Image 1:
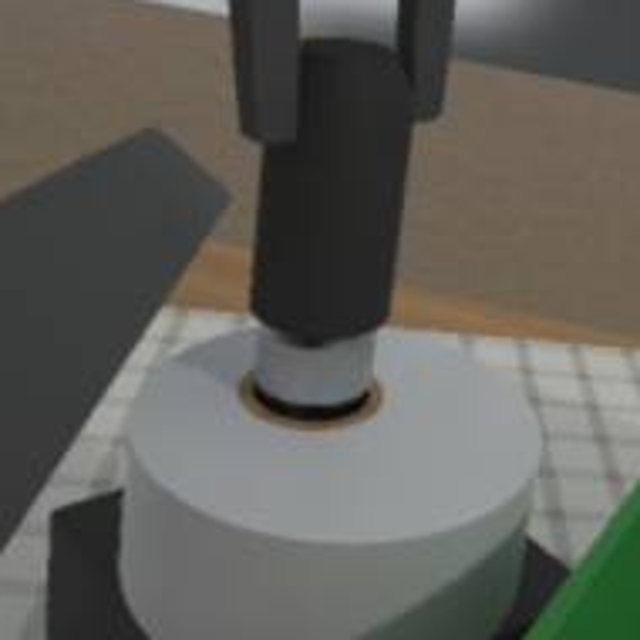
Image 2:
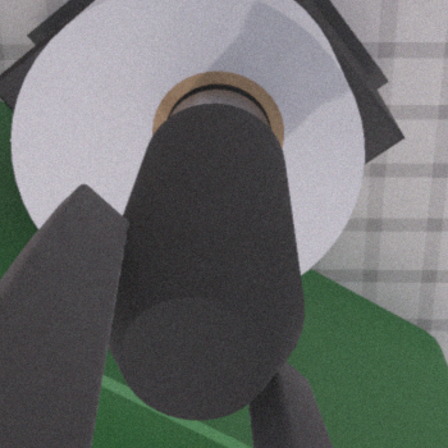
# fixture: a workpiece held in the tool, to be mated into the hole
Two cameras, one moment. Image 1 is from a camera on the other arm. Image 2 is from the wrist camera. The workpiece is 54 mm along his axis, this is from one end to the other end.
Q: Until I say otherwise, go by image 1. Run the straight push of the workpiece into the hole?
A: Yes. It's lined up and straight, so push it straight in.
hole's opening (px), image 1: (311, 391)
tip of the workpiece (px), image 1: (311, 390)
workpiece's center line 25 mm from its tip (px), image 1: (327, 239)
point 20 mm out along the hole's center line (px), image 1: (324, 272)
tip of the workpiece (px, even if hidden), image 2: (218, 134)
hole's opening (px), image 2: (218, 134)
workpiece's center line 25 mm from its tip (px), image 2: (210, 206)
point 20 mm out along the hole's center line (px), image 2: (212, 188)
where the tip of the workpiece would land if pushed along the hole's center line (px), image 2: (218, 134)
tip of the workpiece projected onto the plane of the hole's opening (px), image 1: (311, 391)
